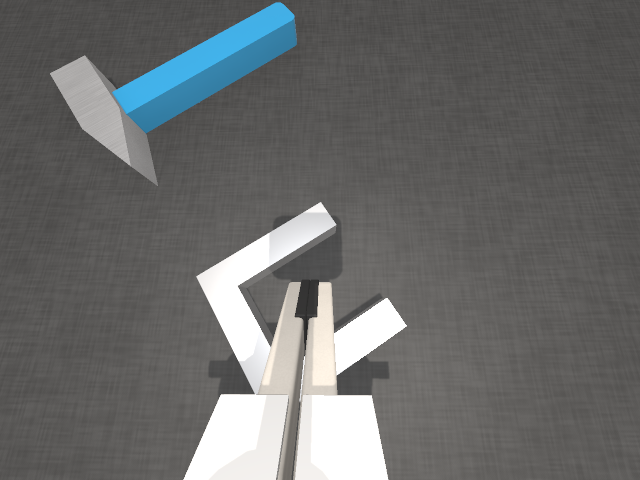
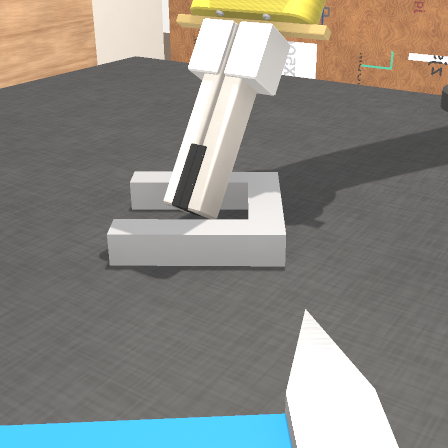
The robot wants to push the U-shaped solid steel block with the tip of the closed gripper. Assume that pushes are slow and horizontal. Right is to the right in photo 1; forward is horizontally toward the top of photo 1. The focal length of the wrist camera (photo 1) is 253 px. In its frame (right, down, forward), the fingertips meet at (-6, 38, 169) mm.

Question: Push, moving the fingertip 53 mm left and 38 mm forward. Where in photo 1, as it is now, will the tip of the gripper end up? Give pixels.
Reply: (237, 241)

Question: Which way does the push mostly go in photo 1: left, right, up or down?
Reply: left

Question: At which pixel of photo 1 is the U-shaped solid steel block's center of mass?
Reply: (288, 308)

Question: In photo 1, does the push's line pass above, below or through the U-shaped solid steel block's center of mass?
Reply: Above it

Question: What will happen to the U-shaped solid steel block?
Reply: It slides, and turns counterclockwise by about 15° (seen from above).
